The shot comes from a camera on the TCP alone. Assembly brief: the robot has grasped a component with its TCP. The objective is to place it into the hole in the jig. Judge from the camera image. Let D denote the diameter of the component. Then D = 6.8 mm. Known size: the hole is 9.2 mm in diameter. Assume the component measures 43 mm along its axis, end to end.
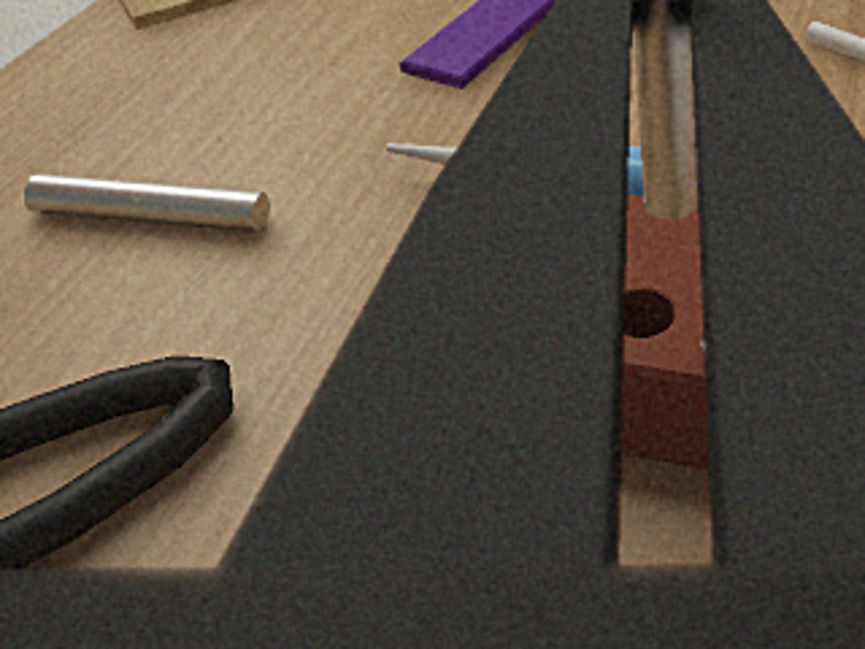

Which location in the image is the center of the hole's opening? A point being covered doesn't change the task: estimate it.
[641, 312]
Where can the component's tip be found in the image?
[670, 202]
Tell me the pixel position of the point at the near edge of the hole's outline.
[642, 336]
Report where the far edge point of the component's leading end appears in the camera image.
[669, 186]
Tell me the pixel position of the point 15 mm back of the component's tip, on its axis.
[665, 105]
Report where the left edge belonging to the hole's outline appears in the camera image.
[608, 313]
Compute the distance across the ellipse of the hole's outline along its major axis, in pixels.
66
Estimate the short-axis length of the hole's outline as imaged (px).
47
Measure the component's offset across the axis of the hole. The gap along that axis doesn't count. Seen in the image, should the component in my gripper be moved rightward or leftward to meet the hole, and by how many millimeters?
Leftward, 4.3 mm
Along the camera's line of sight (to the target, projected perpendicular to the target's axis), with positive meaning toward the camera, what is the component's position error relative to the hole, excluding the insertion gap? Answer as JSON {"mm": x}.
{"mm": 2.0}
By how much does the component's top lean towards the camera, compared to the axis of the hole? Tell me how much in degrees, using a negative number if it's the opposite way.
0
